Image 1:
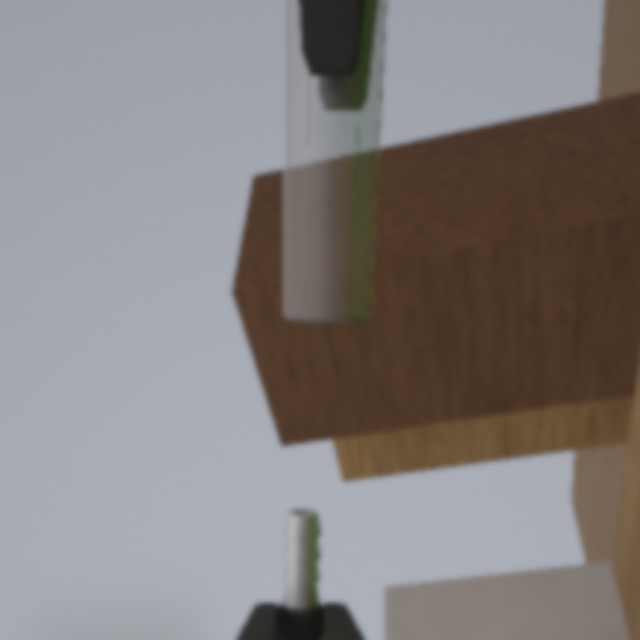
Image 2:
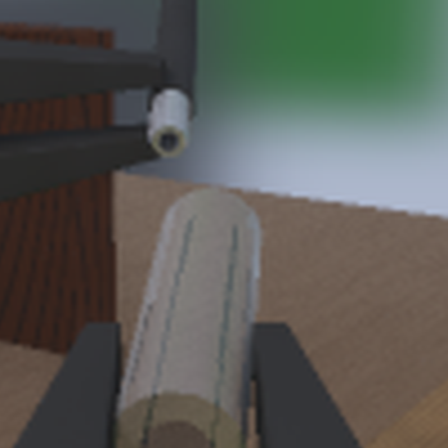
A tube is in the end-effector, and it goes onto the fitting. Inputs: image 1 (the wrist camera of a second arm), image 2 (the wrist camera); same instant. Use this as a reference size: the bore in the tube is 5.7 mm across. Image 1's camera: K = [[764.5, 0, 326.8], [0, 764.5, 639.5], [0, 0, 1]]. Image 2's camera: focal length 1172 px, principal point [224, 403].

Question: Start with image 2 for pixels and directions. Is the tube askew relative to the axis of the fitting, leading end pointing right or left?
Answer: right
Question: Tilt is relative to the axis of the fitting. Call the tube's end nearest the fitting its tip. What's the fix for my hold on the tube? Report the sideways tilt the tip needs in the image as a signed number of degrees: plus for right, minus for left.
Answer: -4°
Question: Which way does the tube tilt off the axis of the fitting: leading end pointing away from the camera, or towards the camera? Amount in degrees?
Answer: 0 deg
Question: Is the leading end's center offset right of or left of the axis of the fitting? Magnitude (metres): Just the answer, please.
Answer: right, 0.0052 m
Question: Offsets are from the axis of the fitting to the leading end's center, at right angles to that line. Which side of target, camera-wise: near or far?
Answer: Far.
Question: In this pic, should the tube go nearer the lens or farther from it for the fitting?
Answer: Nearer
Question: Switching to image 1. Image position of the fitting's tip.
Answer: [302, 512]
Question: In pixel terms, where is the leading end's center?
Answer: [328, 319]
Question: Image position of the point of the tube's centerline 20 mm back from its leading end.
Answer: [333, 130]
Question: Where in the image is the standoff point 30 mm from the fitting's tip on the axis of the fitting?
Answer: [307, 260]
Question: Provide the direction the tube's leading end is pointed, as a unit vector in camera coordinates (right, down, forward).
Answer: [-0.03, 0.89, 0.46]
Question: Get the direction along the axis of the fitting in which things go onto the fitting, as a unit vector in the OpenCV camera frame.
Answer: [-0.03, 0.92, 0.40]
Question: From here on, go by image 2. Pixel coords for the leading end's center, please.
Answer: [211, 234]
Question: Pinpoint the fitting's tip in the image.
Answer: [169, 141]
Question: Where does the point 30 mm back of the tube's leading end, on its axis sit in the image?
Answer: [188, 376]
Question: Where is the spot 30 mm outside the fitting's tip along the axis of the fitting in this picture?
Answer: [161, 240]
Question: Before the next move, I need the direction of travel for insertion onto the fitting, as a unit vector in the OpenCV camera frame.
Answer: [-0.01, -0.53, 0.85]
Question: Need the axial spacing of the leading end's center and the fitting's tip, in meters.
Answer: 0.0237 m
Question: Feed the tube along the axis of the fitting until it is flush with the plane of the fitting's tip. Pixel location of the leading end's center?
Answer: [210, 157]
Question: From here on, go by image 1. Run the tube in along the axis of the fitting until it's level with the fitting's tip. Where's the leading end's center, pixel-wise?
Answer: [322, 504]
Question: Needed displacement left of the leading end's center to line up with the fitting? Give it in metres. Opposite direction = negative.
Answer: 0.0027
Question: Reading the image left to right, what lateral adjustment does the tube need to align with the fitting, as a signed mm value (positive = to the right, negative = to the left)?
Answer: -2.7 mm
